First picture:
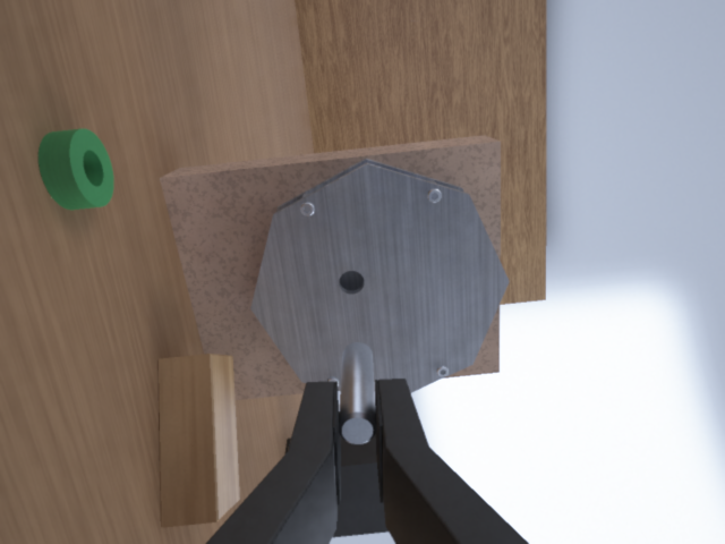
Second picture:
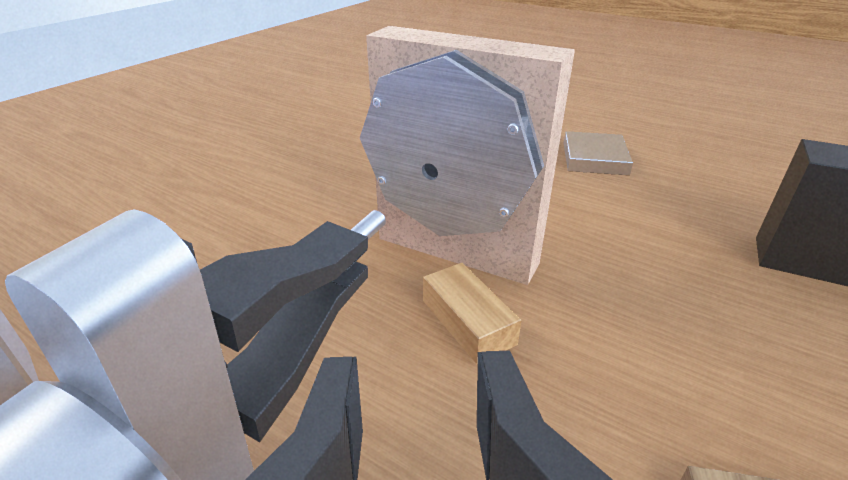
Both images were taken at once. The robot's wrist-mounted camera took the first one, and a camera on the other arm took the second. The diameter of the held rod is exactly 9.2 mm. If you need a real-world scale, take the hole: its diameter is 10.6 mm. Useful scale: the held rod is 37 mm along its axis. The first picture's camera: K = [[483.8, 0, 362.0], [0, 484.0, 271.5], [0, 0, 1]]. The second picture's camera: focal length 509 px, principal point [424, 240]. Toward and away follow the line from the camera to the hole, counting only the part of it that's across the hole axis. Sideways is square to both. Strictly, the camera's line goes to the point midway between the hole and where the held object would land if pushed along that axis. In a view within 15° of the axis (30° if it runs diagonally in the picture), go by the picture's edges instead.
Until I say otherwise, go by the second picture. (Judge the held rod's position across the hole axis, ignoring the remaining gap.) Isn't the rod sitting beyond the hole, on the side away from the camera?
No
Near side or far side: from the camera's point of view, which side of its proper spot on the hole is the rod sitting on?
Near side
